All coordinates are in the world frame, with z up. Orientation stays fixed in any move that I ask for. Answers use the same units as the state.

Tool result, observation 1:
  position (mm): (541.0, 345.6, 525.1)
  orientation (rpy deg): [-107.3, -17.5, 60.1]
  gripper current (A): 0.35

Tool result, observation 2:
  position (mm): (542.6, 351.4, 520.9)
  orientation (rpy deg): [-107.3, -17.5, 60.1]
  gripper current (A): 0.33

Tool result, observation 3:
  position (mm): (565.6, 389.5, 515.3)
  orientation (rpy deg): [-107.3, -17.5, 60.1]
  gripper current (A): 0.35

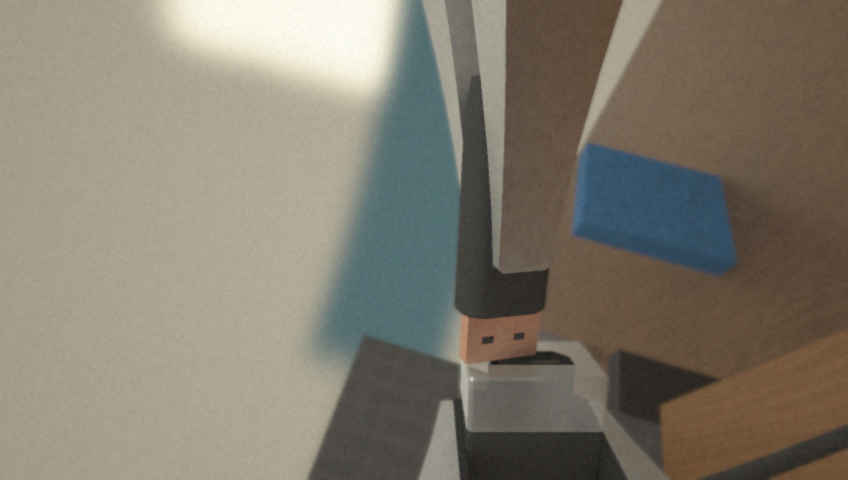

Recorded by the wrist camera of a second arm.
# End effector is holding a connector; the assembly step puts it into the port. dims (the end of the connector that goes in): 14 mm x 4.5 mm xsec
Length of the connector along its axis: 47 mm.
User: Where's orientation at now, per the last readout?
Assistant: [-107.3, -17.5, 60.1]
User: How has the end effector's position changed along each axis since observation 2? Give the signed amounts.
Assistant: (23.0, 38.1, -5.6)
